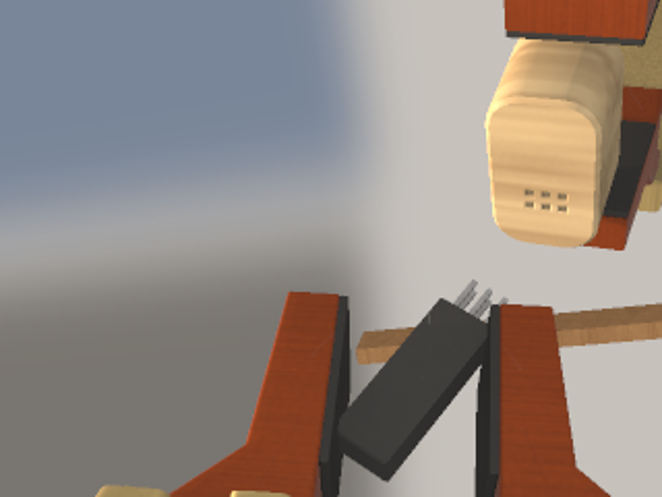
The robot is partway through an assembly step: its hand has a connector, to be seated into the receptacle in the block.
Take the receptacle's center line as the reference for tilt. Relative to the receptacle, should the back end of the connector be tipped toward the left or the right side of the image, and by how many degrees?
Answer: Toward the right side, 17 degrees

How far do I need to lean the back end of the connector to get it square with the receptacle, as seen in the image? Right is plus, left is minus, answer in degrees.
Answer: 17°

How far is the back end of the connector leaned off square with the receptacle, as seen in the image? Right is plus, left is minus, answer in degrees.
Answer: -17°

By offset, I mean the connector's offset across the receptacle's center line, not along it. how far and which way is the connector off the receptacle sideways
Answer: 3.1 mm left

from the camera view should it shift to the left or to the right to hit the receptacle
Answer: to the right

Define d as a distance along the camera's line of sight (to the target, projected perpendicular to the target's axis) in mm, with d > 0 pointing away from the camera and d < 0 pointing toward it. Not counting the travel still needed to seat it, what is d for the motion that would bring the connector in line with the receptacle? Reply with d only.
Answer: 2.6

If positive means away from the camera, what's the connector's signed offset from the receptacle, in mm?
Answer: -2.6 mm

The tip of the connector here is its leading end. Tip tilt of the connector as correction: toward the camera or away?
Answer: As correction, the tip should be tilted 6° away from the camera.

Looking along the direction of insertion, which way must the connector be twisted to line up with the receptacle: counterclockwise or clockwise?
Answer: counterclockwise

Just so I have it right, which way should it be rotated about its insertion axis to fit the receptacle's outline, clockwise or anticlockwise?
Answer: Anticlockwise
